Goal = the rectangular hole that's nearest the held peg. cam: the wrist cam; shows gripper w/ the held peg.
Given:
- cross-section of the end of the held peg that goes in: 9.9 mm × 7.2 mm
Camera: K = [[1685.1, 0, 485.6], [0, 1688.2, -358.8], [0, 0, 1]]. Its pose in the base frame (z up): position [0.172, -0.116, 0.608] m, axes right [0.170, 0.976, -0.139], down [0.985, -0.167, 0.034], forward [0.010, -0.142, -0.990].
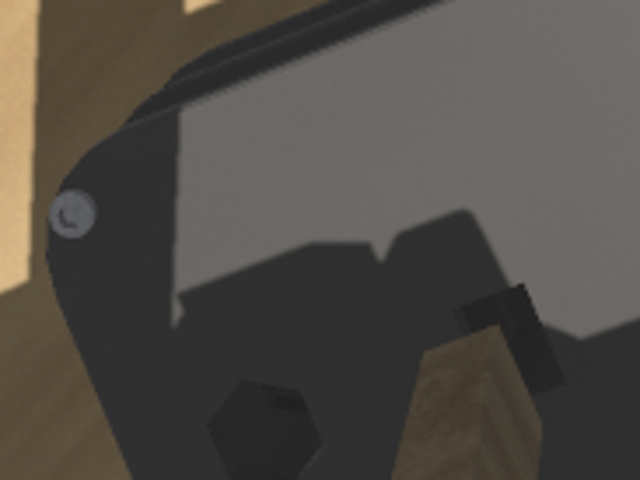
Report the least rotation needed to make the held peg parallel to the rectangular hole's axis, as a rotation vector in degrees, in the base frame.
[2, -3, 0]
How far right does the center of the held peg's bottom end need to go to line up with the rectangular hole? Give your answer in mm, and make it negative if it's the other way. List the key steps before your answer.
Tip at [483, 387], rectangular hole at [509, 346]
Gap along the axis ≈ 9.1 mm
Pushed straight in, it lands at [497, 341]
Its miss has a component of 12.8 px left
Scale that way ≈ 10.74 px/mm
Offset = 12.8 / 10.74 = 1.2 mm
So: 1.2
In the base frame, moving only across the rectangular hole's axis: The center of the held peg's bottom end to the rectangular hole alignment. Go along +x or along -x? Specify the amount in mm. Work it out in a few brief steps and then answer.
Move right ≈ 1.2 mm, along [0.43, 0.90, 0.00]
Move farther from the camera ≈ 0.1 mm, along [0.90, -0.43, 0.00]
x: 1.2 × 0.43 + 0.1 × 0.9 = 0.6 mm
So: 0.6 mm +x
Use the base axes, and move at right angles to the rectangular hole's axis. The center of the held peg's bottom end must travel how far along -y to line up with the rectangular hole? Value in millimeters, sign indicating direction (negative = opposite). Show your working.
Move right ≈ 1.2 mm, along [0.43, 0.90, 0.00]
Move farther from the camera ≈ 0.1 mm, along [0.90, -0.43, 0.00]
y: 1.2 × 0.9 + 0.1 × -0.43 = 1.0 mm
So: -1.0
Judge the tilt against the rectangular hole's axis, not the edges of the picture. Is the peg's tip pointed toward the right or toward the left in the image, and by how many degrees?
Toward the left, 3°
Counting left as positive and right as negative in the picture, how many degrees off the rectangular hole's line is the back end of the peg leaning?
-3°
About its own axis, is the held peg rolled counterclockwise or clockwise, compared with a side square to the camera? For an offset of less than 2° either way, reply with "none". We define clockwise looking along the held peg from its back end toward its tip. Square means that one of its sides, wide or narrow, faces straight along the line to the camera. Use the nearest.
Counterclockwise
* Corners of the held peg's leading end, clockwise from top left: [424, 350], [498, 322], [543, 423], [469, 451]
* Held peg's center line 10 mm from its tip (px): [472, 449]
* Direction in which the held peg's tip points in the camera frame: [0.09, -0.08, 0.99]
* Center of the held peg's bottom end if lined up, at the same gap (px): [496, 392]
